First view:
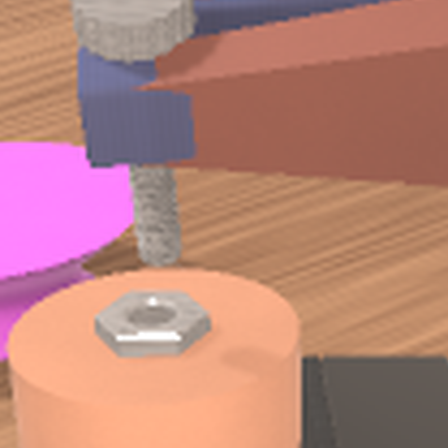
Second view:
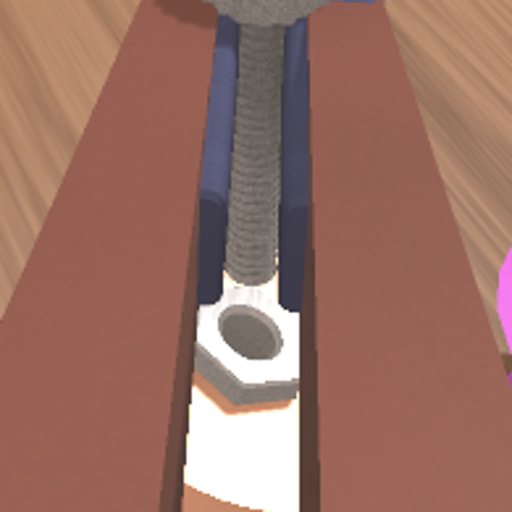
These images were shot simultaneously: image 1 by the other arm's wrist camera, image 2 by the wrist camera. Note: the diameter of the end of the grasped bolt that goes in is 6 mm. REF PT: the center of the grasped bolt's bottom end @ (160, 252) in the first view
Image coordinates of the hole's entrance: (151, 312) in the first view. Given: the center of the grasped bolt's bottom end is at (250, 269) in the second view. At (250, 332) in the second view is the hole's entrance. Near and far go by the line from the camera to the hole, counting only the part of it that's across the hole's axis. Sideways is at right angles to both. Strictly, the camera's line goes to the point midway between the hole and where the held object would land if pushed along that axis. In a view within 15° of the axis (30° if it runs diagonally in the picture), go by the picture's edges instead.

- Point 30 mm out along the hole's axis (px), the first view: (134, 106)
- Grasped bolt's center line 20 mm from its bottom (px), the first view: (147, 135)
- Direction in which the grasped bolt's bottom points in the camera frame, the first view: [0.07, 0.64, 0.77]
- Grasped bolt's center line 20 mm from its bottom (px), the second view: (257, 121)
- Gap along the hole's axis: 10.8 mm
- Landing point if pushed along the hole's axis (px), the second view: (218, 336)
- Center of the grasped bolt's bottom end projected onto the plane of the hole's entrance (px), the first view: (166, 323)

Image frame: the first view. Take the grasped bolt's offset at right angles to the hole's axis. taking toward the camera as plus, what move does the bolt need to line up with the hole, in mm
-3.9 mm

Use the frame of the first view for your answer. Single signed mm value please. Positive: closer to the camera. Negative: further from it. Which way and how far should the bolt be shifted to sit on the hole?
-3.9

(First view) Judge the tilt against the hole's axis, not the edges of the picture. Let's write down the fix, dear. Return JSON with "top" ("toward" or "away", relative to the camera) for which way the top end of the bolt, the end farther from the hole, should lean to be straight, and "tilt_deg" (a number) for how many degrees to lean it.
{"top": "away", "tilt_deg": 18}

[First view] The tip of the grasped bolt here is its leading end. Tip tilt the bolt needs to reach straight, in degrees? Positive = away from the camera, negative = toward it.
-18°

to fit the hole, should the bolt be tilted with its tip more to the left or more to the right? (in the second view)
left

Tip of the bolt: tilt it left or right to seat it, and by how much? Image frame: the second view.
Left by 17°

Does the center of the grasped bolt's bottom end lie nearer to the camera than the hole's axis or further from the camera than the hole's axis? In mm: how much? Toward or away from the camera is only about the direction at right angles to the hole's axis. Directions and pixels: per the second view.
3.1 mm nearer

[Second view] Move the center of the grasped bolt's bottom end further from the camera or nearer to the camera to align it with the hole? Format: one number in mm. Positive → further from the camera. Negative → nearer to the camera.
3.1
